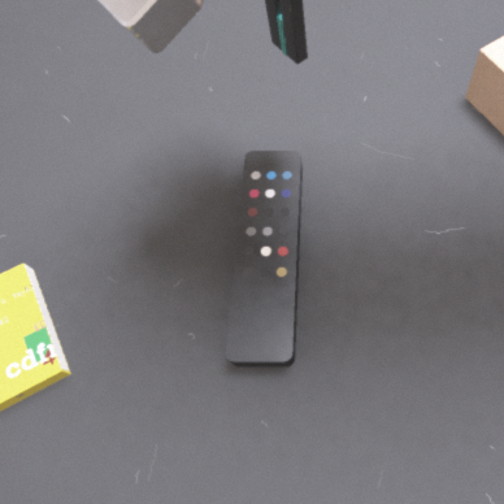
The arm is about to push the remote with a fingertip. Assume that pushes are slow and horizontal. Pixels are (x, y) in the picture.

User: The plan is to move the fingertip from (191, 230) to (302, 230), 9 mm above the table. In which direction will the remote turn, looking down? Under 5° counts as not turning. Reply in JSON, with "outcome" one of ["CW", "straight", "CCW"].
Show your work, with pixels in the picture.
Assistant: In the picture, it goes mostly right.
The center of mass is at (268, 251).
The push's line passes above the center of mass.
Pushing right, above the center of mass, turns it clockwise.
Answer: {"outcome": "CW"}
